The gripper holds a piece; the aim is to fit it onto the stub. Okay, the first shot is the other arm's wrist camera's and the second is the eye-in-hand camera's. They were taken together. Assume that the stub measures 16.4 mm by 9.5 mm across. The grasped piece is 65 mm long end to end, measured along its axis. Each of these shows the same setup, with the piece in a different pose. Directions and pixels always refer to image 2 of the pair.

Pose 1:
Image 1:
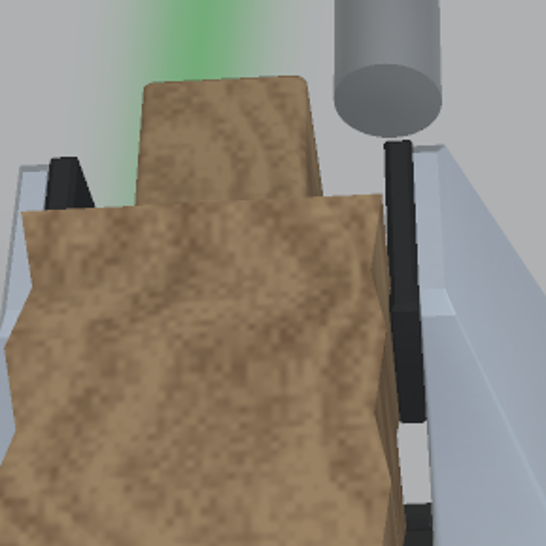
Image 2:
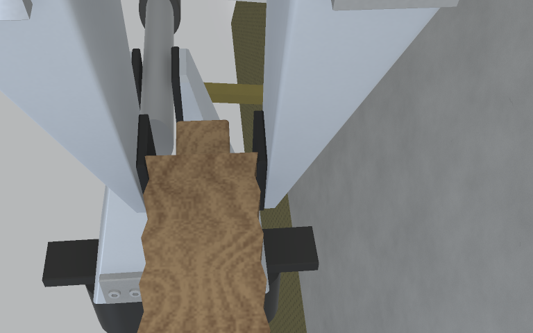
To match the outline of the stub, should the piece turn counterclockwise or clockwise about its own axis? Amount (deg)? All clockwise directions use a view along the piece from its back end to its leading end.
0°
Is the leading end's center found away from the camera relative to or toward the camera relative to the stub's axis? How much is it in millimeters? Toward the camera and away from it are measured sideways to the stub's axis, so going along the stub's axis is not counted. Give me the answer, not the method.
toward, 2.1 mm
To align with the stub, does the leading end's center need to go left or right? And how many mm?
left, 13.1 mm
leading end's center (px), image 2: (204, 143)
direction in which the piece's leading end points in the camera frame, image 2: [-0.04, -0.86, 0.51]

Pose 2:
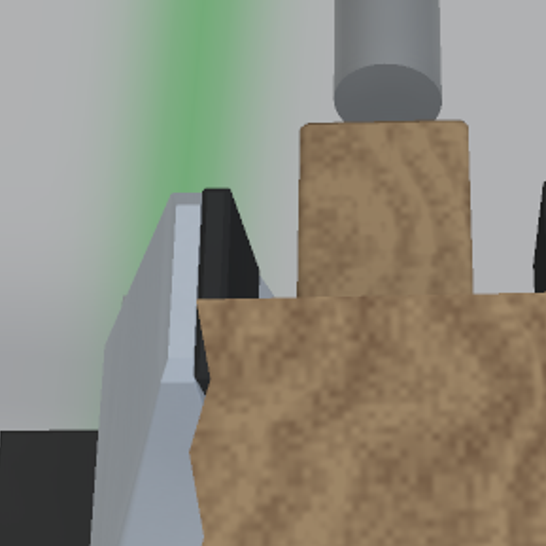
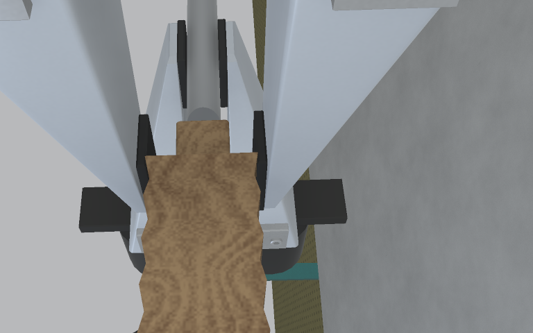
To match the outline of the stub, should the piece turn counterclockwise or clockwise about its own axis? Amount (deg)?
0°
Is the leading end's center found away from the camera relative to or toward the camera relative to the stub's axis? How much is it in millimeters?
0.0 mm
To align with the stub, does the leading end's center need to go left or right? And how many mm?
0.0 mm
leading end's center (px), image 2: (204, 143)
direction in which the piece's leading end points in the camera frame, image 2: [-0.04, -0.86, 0.51]

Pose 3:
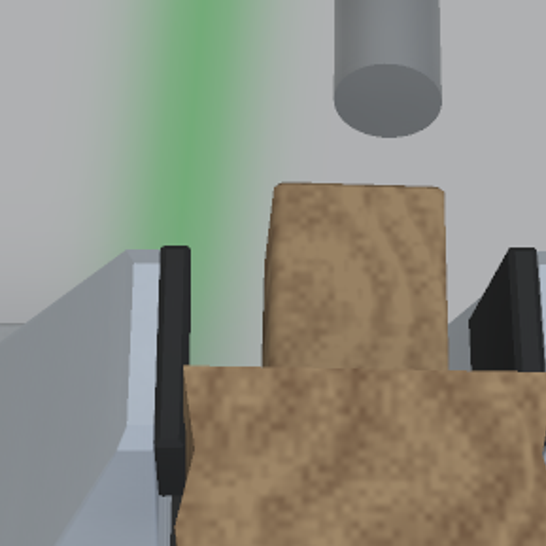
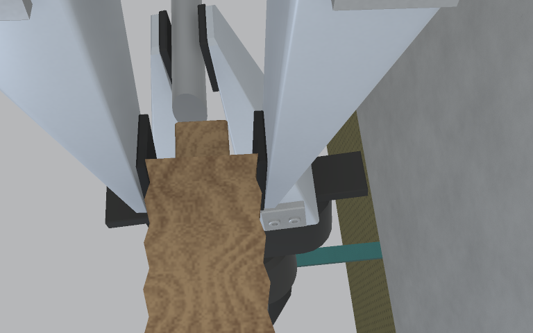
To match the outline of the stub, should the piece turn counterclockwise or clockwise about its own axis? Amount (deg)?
counterclockwise, 8°
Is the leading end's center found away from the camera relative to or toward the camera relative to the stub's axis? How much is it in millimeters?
toward, 0.6 mm
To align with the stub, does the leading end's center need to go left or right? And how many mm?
left, 3.3 mm
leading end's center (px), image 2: (202, 143)
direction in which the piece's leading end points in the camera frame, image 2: [-0.06, -0.87, 0.49]
